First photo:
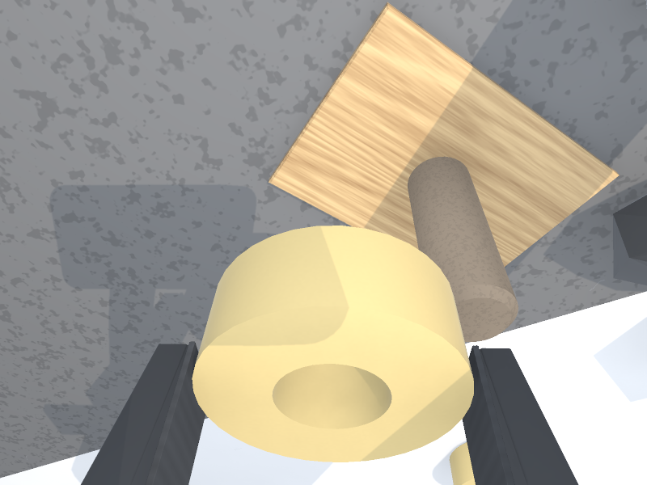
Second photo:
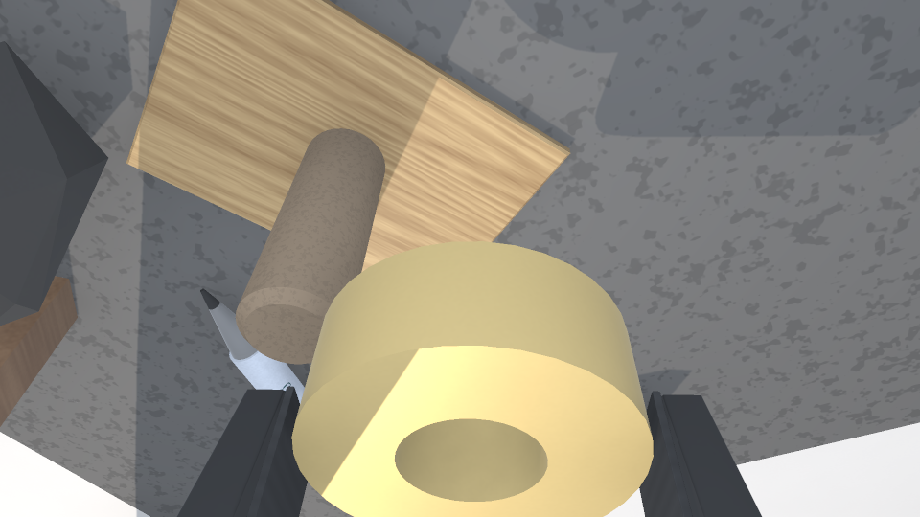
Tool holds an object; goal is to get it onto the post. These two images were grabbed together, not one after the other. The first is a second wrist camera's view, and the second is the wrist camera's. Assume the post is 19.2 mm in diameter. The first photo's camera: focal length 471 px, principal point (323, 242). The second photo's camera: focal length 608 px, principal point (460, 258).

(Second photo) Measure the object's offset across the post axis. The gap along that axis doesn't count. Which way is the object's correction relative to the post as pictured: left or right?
Left
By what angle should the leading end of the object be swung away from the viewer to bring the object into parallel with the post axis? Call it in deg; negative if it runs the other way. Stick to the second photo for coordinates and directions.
0
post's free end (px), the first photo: (476, 320)
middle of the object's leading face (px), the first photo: (333, 317)
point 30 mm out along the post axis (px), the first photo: (512, 454)
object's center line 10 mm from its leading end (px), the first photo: (332, 355)
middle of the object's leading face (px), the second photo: (473, 358)
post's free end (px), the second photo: (288, 335)
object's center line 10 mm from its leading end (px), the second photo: (472, 407)
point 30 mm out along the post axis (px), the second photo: (233, 502)
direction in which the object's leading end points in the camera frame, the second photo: [0.03, -0.65, 0.76]
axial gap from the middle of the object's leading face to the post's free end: 0.19 cm
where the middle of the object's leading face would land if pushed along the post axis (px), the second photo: (473, 349)
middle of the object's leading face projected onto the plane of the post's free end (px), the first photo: (333, 310)
